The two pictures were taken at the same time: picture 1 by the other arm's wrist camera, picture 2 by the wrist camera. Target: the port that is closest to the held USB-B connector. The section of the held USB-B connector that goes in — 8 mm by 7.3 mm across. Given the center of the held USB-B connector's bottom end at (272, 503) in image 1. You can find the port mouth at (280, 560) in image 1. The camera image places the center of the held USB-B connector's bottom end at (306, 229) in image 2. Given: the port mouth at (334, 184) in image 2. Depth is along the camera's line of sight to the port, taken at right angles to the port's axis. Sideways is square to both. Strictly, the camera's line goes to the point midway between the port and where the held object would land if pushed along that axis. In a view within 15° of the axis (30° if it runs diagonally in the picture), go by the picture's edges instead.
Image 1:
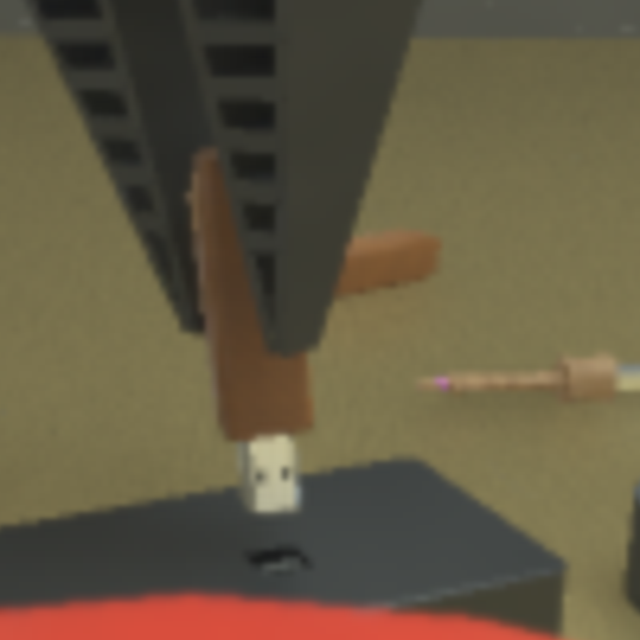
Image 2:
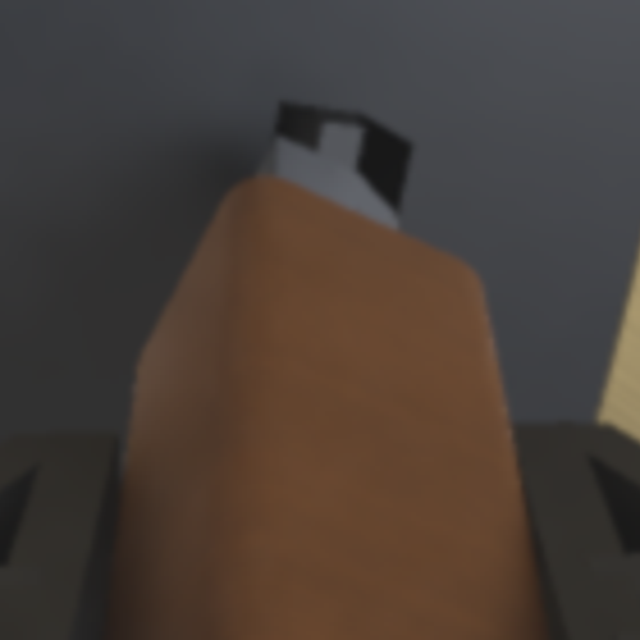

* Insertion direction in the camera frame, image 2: [-0.03, -0.27, 0.96]
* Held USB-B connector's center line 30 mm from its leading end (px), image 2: (314, 528)
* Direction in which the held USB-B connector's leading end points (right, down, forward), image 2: [0.08, -0.33, 0.94]
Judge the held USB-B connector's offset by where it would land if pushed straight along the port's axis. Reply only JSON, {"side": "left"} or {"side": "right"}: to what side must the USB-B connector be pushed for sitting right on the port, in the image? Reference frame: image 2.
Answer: {"side": "right"}
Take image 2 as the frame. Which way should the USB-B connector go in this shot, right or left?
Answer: It should go right.
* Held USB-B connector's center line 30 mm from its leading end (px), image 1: (251, 301)
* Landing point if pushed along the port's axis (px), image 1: (271, 553)
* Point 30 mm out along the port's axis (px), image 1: (283, 364)
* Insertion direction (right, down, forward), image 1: [0.00, 0.91, 0.41]
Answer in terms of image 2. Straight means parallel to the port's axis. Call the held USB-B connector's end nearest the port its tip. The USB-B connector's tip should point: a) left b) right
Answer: a
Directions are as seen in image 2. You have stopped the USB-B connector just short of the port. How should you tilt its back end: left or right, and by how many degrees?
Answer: Right, 7°
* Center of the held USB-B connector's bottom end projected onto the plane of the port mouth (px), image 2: (288, 180)
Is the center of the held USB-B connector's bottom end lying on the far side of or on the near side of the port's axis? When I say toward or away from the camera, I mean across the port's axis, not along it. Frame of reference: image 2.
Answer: Near side
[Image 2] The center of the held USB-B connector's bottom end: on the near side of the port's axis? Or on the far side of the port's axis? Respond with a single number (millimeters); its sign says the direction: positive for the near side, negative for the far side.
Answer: 1.2
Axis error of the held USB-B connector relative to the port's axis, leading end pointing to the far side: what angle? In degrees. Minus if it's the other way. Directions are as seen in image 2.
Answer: -1
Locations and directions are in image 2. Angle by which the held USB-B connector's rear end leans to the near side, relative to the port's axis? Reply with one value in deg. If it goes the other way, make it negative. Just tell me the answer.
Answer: -1
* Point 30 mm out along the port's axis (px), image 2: (430, 407)
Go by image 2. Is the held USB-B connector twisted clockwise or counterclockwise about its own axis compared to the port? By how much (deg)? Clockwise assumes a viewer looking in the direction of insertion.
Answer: Clockwise, 15°
